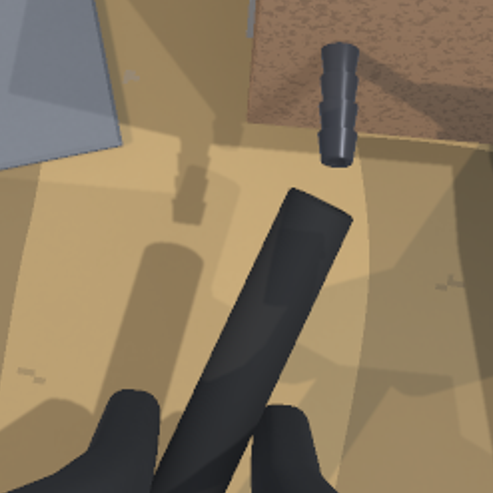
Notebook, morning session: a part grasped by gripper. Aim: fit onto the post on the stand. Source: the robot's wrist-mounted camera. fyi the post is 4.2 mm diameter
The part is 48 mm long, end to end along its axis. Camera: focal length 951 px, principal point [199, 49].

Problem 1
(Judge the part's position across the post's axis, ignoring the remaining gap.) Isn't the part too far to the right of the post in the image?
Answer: No
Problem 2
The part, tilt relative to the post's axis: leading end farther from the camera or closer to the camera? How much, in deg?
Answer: closer, 22°
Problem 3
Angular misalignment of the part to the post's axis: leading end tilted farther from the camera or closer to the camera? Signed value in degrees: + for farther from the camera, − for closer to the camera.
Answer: -22
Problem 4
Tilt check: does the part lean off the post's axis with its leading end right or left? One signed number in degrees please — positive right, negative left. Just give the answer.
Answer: 23
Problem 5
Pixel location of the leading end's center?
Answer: [322, 202]
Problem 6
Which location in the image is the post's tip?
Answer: [336, 162]
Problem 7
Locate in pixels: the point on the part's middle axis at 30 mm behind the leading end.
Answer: [194, 472]
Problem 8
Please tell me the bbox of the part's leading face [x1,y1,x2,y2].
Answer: [290, 186, 354, 218]
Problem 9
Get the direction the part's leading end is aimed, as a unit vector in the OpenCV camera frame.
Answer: [0.43, -0.90, 0.03]
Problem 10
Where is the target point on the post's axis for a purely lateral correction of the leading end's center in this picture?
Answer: [335, 202]
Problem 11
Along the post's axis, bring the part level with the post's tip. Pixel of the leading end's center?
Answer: [323, 162]
